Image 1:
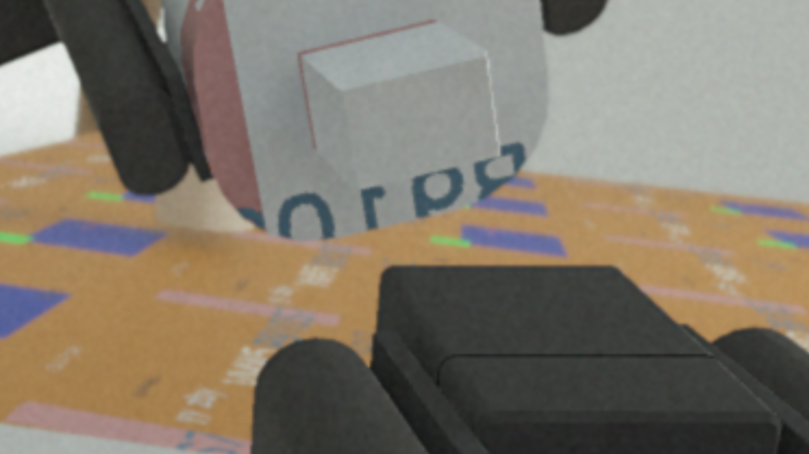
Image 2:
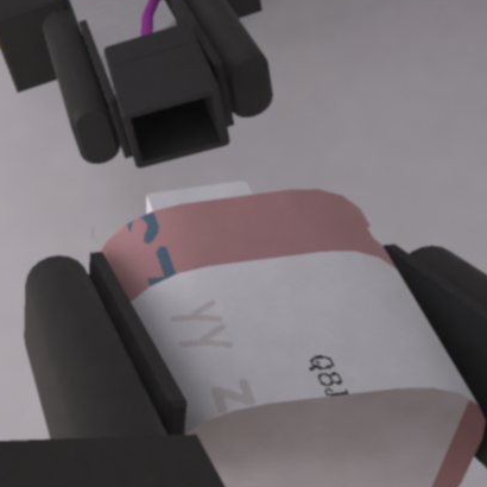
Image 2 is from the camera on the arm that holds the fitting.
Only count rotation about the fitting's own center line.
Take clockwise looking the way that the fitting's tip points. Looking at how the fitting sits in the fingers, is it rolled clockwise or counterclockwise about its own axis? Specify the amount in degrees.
8 deg counterclockwise
